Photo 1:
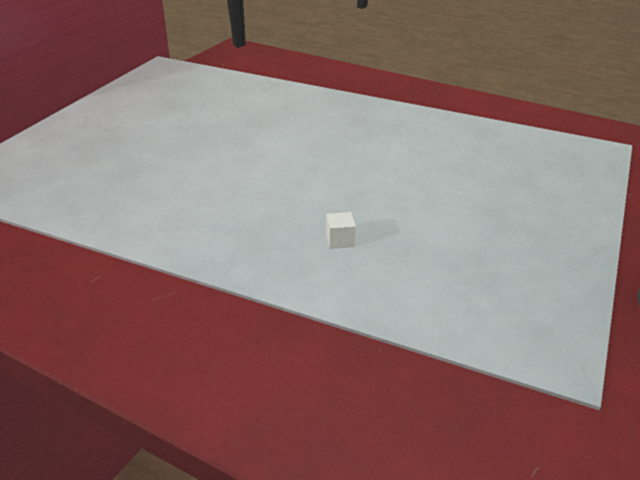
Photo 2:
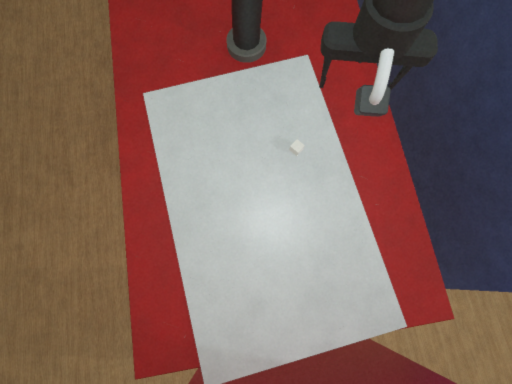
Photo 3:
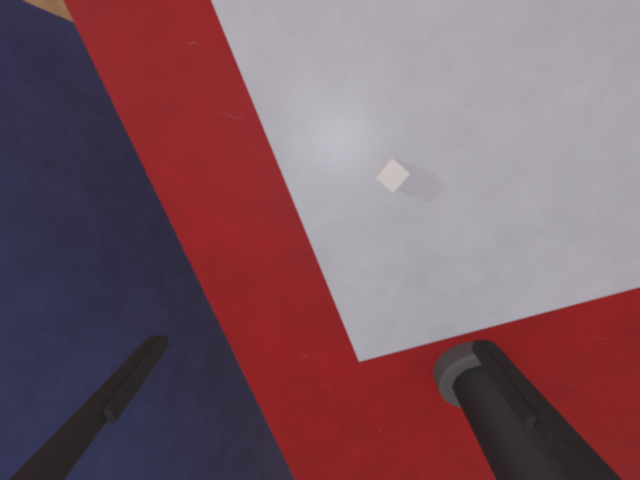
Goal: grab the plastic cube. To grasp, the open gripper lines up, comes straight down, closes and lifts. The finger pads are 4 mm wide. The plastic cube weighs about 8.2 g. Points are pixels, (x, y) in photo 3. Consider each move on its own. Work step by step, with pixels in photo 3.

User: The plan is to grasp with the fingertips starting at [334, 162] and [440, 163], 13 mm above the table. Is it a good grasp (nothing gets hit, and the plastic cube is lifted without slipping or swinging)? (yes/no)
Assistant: Way in: clear.
The fingers overlap it by 8 mm from their tips.
They only catch its edge, so the first finger pushes it aside.
Answer: no

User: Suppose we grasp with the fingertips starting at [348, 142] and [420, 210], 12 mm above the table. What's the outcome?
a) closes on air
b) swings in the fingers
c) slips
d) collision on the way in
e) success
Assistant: Way in: clear.
The fingers overlap it by 9 mm from their tips.
Width at the pads: 20 mm
Once gripped, the pads press on it head-on.
Weight: about 8.2 g
Center of mass: [390, 174], 5 mm horizontally from the middle of where it's gripped
The pads can hold that.
Answer: e

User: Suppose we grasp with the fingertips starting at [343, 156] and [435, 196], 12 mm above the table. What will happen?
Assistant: Way in: clear.
The fingers overlap it by 9 mm from their tips.
Width at the pads: 21 mm
Once gripped, the pads press on it about 15° from head-on.
Weight: about 8.2 g
Center of mass: [390, 174], 2 mm horizontally from the middle of where it's gripped
The pads can hold that.
Answer: It's held firmly, and lifts cleanly.

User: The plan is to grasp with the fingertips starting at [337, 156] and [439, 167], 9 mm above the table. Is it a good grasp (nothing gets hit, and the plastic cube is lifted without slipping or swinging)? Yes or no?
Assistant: Way in: clear.
The fingers overlap it by 12 mm from their tips.
They meet a corner or a slope.
That's too steep for friction to hold.
Answer: No

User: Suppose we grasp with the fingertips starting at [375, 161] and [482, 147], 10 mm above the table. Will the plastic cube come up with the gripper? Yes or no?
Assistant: Way in: clear.
The fingers overlap it by 11 mm from their tips.
They only catch its edge, so the first finger pushes it aside.
Answer: No

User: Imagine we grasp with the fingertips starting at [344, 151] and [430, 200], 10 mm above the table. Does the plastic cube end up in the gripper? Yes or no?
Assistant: Way in: clear.
The fingers overlap it by 11 mm from their tips.
Width at the pads: 21 mm
Once gripped, the pads press on it about 10° from head-on.
Weight: about 8.2 g
Center of mass: [390, 174], 3 mm horizontally from the middle of where it's gripped
The pads can hold that.
Answer: Yes

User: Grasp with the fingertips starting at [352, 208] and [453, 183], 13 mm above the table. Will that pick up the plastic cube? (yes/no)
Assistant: Way in: clear.
Between the pads: nothing. They close 6 mm to the side of it.
Answer: no

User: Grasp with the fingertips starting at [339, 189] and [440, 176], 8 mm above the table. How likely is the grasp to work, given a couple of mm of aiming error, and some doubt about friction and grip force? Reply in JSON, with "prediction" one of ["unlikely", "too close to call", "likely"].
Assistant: Way in: clear.
The fingers overlap it by 13 mm from their tips.
They meet a corner or a slope.
That's too steep for friction to hold.
Answer: {"prediction": "unlikely"}
